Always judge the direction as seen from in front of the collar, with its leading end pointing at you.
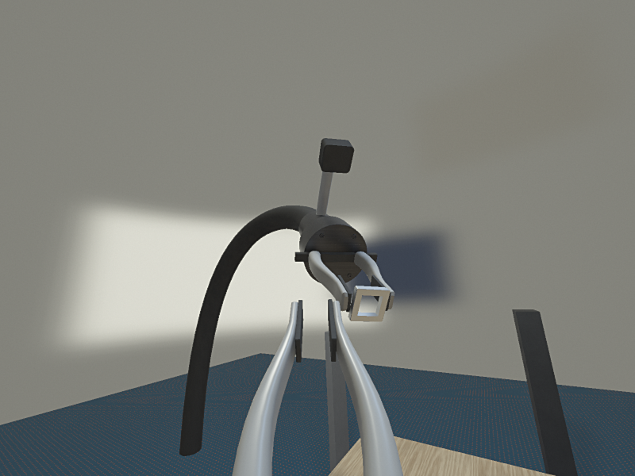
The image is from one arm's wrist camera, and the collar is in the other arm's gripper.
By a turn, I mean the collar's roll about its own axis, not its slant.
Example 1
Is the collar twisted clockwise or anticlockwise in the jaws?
clockwise

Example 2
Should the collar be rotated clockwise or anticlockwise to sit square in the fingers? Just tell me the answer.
anticlockwise
